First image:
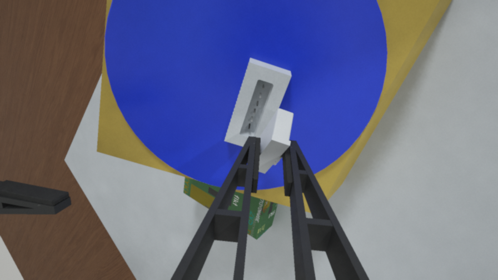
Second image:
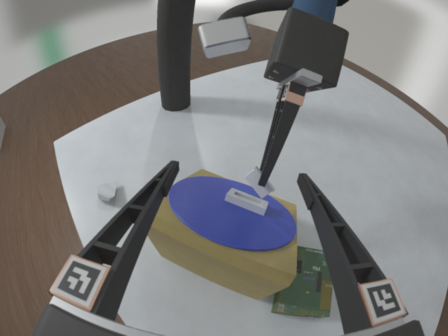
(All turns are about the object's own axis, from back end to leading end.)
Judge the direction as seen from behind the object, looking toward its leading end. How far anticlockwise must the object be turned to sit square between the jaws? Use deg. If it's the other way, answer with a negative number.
13.8
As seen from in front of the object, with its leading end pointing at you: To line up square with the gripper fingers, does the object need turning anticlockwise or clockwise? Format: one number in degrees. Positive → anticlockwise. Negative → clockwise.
-13.8
